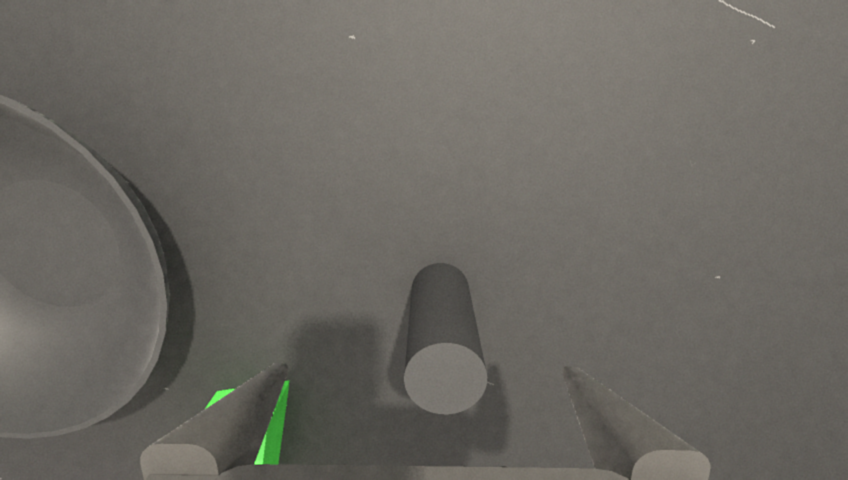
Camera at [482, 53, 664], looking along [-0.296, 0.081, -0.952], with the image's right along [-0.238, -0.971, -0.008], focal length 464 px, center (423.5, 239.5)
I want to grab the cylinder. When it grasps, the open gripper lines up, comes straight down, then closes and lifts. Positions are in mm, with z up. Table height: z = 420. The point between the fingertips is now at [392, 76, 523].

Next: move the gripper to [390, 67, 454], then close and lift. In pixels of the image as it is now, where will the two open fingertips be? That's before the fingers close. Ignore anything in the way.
[346, 288] and [542, 290]

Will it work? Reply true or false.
true

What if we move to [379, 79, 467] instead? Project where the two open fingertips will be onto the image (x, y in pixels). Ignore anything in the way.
[325, 325] and [527, 327]

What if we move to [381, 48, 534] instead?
[369, 398] and [661, 402]
